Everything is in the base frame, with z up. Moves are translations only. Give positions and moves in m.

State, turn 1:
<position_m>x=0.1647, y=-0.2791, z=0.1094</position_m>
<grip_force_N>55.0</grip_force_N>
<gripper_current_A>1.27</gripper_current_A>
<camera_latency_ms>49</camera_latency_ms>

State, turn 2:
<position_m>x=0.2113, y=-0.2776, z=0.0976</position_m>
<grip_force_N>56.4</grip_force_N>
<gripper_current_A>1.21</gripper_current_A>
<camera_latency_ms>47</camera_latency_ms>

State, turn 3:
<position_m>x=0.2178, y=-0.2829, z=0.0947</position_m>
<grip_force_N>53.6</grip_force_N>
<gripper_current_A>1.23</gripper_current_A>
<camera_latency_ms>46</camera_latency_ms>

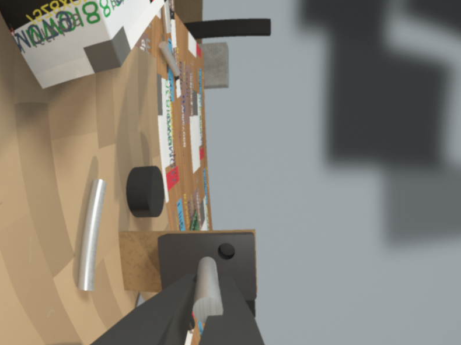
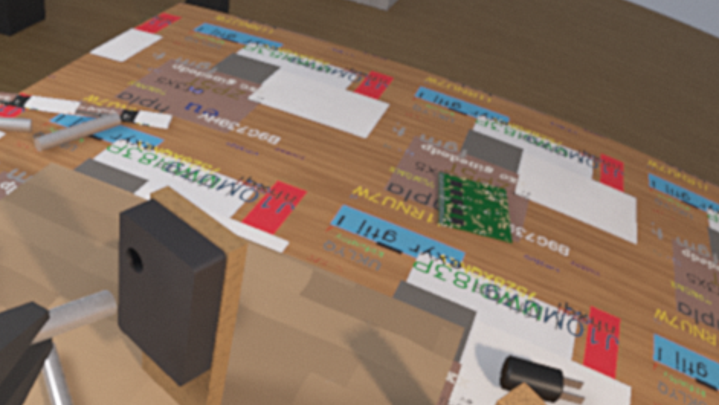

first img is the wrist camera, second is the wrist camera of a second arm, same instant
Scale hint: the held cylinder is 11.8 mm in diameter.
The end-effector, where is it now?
x=0.2178, y=-0.2829, z=0.0947

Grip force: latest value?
53.6 N

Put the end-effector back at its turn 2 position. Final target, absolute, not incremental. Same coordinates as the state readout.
x=0.2113, y=-0.2776, z=0.0976

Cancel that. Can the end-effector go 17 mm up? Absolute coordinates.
x=0.2178, y=-0.2829, z=0.1117
